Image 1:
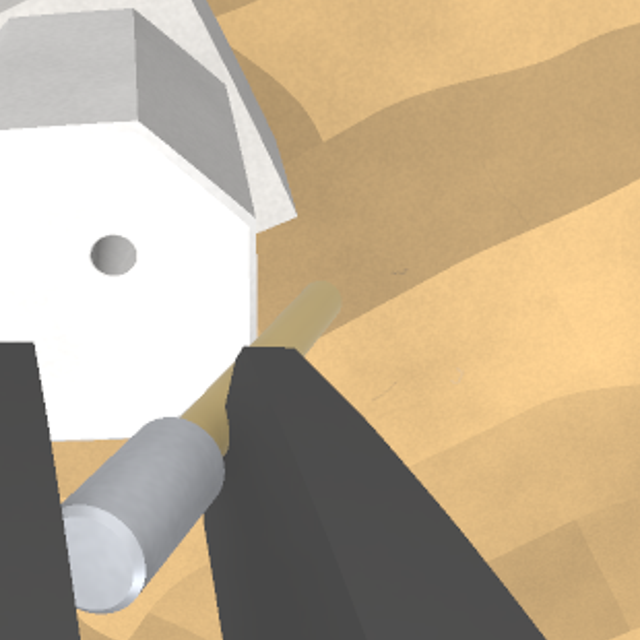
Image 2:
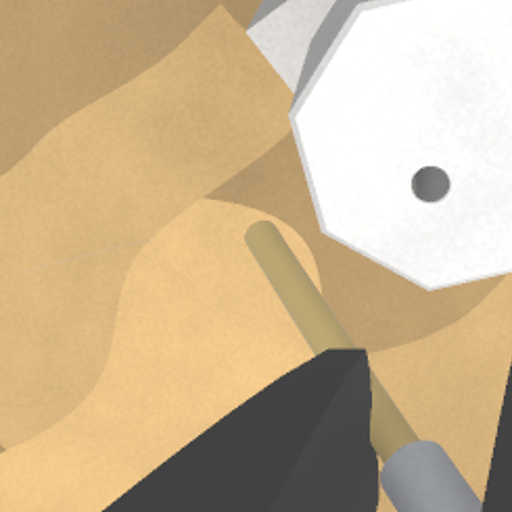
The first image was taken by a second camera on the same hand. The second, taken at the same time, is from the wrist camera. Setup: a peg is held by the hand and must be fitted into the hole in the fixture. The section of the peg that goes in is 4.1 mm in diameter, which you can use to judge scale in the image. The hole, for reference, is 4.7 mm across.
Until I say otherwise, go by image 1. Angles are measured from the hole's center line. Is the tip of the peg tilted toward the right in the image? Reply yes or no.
yes
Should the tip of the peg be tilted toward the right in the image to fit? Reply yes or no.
no
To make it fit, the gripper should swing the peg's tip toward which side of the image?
Left
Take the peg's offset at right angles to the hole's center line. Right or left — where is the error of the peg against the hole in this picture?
Right
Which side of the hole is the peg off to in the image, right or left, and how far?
Right, 20.4 mm
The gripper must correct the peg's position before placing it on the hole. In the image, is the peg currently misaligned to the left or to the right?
To the right
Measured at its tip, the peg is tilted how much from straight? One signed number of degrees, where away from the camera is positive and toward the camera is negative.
+17°
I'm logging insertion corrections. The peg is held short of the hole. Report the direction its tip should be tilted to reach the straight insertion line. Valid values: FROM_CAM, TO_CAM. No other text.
TO_CAM
